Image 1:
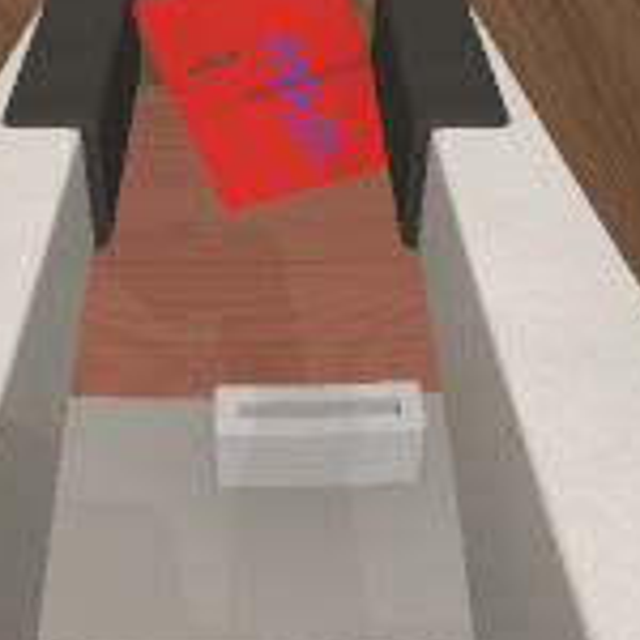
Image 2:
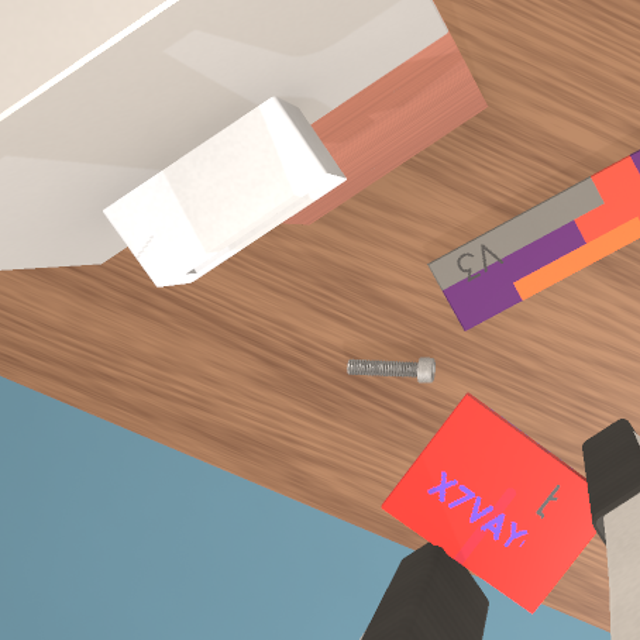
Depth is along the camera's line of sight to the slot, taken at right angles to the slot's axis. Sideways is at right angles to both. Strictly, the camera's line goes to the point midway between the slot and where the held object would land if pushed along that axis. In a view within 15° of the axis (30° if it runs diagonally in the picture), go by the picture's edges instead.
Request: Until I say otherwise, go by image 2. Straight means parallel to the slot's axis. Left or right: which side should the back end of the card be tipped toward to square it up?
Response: Left
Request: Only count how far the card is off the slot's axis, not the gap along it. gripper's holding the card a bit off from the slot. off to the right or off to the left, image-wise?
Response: to the right
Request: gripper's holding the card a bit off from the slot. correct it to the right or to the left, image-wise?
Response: to the left
